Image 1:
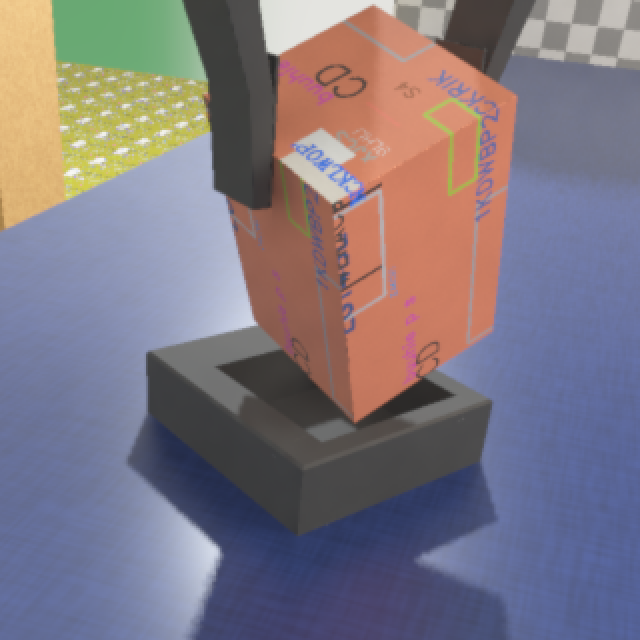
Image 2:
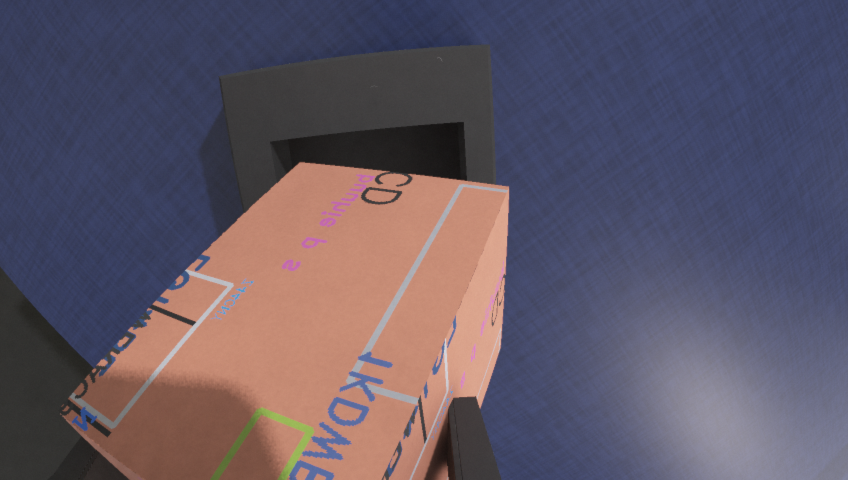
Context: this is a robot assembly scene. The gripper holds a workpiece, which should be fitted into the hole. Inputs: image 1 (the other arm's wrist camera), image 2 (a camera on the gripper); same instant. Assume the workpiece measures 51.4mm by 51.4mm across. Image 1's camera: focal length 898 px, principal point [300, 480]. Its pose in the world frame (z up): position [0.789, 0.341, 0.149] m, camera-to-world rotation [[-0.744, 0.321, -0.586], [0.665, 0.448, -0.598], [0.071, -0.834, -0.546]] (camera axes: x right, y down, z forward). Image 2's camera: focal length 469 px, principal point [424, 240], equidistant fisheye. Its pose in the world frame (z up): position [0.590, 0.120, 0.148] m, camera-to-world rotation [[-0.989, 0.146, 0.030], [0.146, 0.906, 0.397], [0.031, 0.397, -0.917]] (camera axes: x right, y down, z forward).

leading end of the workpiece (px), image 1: [370, 325]
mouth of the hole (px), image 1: [334, 380]
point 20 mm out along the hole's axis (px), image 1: [340, 321]
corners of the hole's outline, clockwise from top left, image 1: [214, 366], [344, 332], [456, 395], [322, 442]
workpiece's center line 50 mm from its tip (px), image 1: [361, 193]
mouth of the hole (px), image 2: [375, 222]
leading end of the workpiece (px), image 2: [405, 260]
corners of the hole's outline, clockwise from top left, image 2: [269, 141], [463, 121], [472, 295], [302, 308]
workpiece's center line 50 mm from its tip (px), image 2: [308, 422]
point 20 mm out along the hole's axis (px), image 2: [370, 251]
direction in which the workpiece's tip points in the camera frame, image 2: [0.35, -0.59, 0.73]
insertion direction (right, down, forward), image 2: [-0.03, -0.40, 0.92]
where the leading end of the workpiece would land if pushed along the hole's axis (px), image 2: [406, 232]
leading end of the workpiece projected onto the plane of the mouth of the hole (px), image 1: [363, 379]
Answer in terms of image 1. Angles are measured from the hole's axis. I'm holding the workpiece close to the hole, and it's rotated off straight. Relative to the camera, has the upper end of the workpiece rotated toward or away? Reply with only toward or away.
toward
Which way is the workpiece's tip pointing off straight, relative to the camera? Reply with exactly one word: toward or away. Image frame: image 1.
away
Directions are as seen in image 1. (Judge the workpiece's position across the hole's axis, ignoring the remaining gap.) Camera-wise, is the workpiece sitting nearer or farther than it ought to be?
farther
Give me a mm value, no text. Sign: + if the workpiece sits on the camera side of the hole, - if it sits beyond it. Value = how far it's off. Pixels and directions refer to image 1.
-2.9
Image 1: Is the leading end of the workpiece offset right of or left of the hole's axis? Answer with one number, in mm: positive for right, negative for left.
9.0
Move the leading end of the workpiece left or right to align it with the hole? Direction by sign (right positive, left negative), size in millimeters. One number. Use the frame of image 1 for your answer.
-9.0
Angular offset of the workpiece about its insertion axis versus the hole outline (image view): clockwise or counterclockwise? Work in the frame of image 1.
clockwise
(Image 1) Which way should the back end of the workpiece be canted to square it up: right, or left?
It should be canted right.
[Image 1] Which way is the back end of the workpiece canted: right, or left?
It's canted left.
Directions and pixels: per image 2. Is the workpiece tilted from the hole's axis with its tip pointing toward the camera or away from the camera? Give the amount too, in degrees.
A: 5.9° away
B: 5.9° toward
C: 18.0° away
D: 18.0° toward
D
